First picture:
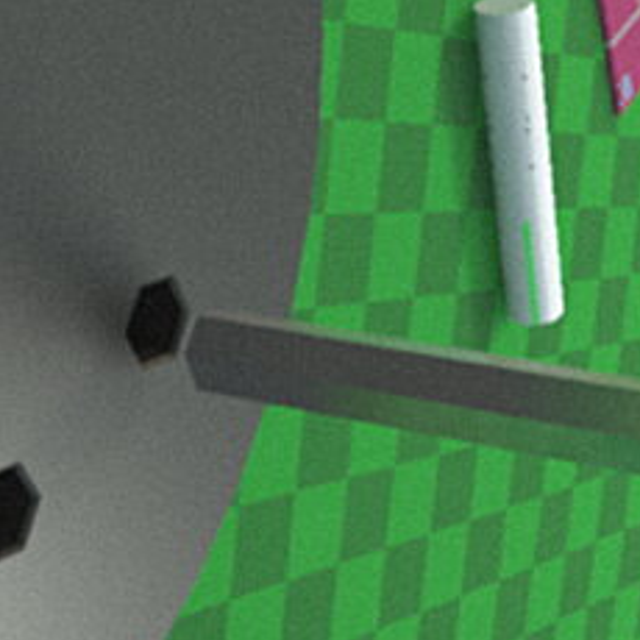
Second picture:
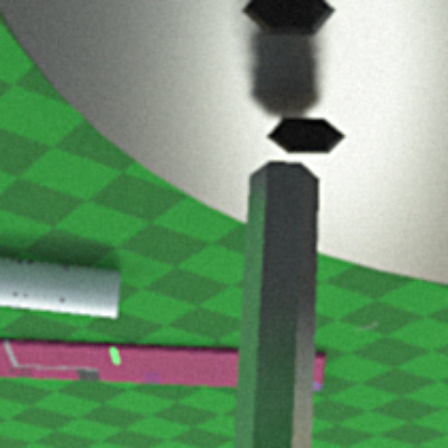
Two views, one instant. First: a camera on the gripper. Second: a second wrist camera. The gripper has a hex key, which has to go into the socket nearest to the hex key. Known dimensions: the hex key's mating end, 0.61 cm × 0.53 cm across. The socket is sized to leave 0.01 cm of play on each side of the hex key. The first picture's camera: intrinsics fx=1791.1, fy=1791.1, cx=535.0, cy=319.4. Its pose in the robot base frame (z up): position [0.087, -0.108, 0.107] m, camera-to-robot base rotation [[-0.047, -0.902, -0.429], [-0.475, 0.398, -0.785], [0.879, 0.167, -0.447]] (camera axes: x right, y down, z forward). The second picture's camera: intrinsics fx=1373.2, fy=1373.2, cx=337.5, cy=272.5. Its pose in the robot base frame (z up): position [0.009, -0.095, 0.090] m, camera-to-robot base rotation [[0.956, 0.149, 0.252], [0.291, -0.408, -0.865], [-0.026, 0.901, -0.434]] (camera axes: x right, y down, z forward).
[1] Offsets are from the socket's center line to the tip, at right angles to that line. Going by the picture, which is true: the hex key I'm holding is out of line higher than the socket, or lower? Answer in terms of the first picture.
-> lower
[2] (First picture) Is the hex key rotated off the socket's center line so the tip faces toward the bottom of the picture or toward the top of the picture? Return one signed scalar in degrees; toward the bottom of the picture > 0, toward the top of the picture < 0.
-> 1.7
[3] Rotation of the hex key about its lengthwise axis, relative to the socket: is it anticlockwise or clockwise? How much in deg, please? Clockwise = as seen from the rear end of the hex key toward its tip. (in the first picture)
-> clockwise, 6.3°
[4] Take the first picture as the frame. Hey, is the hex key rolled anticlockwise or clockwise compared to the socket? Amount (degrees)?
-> clockwise, 6.3°
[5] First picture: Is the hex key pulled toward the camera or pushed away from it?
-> pushed
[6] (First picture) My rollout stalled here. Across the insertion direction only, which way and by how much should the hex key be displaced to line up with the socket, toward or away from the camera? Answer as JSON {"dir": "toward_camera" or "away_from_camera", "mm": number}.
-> {"dir": "toward_camera", "mm": 1.3}
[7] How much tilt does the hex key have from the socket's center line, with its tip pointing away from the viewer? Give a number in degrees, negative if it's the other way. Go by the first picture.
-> -1.5
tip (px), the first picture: [207, 348]
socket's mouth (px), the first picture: [158, 322]
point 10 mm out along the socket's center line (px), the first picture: [275, 347]
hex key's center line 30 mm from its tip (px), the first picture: [601, 420]
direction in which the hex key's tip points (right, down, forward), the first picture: [-0.90, -0.14, 0.42]
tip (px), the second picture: [285, 173]
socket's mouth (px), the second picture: [306, 136]
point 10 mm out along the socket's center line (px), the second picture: [301, 239]
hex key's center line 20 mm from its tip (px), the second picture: [274, 396]
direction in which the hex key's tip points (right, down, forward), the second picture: [0.03, -0.92, 0.40]
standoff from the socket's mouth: 3.6 mm
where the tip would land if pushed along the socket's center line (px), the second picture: [286, 136]
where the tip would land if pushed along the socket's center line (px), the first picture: [166, 339]
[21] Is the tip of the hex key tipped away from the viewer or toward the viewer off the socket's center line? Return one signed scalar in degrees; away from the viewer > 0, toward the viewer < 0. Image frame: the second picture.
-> -2.3
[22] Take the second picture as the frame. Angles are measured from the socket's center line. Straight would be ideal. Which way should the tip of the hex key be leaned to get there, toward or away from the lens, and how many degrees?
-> Away from the lens, 2.3°
